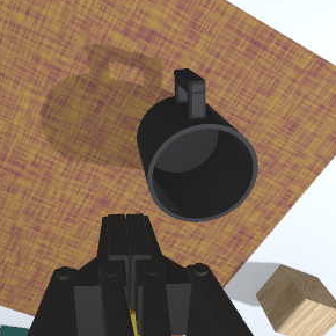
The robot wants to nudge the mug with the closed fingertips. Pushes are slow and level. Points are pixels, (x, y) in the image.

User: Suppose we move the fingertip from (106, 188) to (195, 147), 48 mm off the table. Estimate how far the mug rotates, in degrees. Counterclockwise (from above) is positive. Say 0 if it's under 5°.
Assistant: 0
